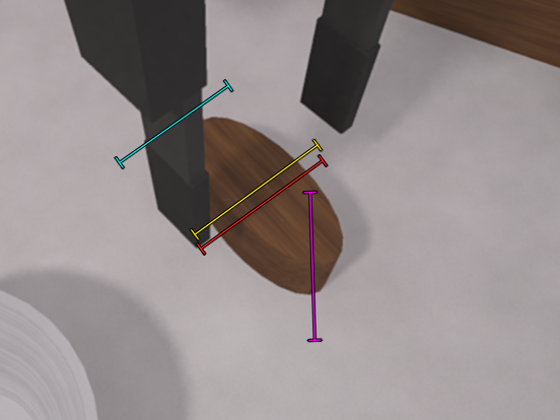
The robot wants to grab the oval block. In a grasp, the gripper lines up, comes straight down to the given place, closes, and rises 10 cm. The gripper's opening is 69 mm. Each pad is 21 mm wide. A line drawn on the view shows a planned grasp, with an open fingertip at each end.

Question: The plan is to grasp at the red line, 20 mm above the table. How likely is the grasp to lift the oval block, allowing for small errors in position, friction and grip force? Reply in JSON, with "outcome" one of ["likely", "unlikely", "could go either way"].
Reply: {"outcome": "likely"}
